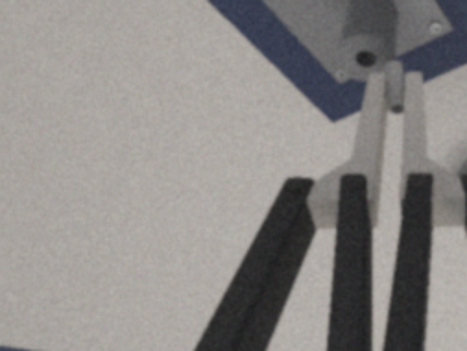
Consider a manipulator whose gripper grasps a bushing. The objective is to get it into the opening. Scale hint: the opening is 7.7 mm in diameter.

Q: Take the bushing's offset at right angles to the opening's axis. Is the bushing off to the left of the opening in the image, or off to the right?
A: It's off to the right.

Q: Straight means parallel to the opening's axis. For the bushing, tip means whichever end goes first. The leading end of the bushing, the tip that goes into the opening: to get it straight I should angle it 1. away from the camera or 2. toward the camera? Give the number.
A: 1

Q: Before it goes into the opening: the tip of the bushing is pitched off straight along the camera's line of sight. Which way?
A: Toward the lens

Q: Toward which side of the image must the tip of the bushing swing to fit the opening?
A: Right

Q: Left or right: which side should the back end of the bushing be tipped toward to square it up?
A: Left
